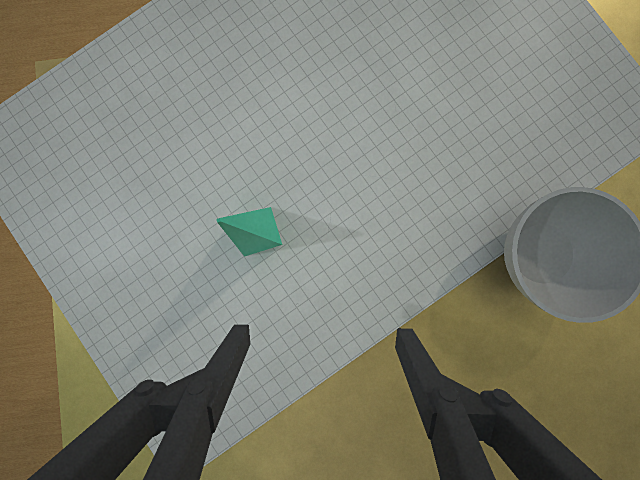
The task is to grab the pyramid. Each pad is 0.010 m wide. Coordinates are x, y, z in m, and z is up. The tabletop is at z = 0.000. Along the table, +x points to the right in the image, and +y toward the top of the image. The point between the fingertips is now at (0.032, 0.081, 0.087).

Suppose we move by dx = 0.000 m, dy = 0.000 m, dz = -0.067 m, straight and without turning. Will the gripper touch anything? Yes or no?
No

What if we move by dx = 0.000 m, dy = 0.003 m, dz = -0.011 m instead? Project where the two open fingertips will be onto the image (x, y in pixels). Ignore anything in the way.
(256, 319) and (389, 322)

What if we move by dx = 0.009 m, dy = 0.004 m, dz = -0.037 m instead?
(284, 307) and (393, 309)

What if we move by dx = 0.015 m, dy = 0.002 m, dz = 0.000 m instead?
(286, 331) and (433, 334)

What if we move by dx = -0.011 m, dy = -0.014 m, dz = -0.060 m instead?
(258, 327) and (353, 330)

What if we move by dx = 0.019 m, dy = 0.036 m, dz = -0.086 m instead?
(308, 250) and (390, 251)

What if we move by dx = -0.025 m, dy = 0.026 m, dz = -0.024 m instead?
(214, 268) and (333, 270)

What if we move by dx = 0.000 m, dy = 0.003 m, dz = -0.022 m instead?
(262, 314) and (383, 317)
